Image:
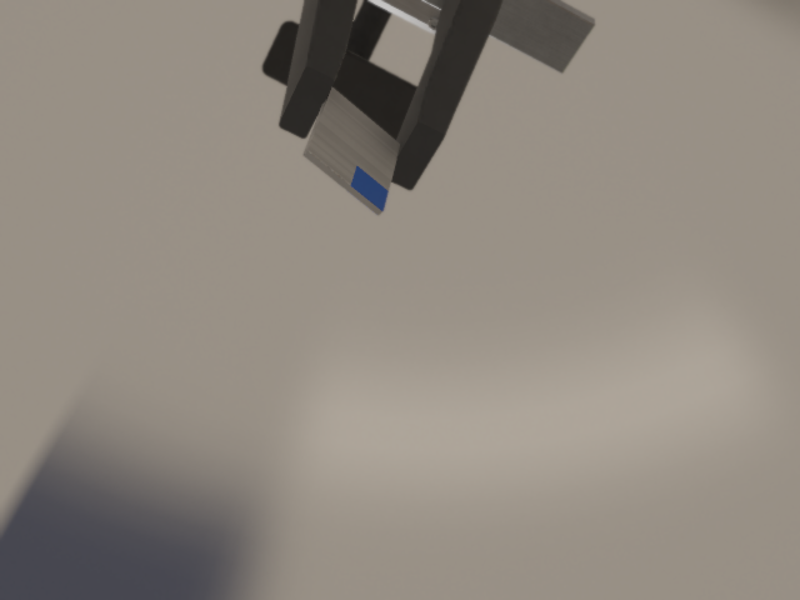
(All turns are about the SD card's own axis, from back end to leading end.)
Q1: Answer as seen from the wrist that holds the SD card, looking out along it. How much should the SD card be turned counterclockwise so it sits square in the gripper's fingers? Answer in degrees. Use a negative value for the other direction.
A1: -15.6
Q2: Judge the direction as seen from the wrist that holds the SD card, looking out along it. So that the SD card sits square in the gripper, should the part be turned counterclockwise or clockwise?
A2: Clockwise
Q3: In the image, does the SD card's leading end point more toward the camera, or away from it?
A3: Toward
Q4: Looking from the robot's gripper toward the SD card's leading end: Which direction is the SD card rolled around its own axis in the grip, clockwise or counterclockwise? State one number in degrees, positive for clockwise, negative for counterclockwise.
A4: -15.6
